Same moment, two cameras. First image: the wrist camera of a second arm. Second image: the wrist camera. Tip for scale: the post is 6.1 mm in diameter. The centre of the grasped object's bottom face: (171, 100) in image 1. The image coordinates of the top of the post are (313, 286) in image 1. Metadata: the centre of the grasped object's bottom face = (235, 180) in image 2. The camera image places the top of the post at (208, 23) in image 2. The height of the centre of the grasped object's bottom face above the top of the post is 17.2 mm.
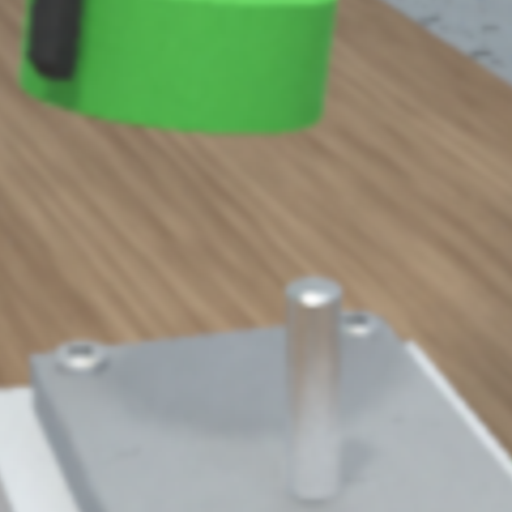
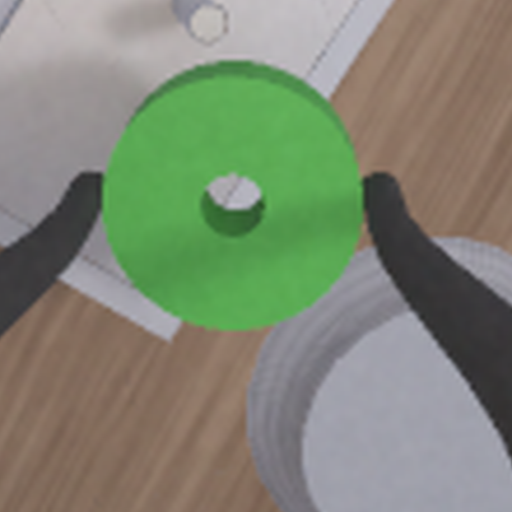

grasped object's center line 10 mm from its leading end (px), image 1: (181, 9)
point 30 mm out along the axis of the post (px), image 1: (316, 17)
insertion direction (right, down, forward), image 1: [-0.01, 0.91, 0.41]
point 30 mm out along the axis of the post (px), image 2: (239, 54)
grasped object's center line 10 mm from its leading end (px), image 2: (233, 199)
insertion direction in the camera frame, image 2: [-0.18, -0.23, 0.96]
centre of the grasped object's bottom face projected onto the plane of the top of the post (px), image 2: (218, 153)
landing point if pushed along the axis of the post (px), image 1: (173, 246)
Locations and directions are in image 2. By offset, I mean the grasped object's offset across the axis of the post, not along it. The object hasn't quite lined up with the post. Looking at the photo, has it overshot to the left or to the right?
It has overshot to the right.
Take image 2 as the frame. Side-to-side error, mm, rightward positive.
1.3 mm
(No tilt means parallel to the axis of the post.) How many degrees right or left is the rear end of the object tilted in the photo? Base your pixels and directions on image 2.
10° left.
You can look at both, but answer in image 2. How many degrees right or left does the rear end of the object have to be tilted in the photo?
10° right.
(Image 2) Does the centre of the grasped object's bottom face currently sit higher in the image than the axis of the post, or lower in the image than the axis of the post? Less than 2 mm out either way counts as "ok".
lower
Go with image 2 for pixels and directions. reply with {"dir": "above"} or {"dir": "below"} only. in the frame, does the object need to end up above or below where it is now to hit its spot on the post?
{"dir": "above"}
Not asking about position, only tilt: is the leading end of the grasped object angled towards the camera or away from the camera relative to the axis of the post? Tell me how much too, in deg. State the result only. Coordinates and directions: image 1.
8 degrees towards
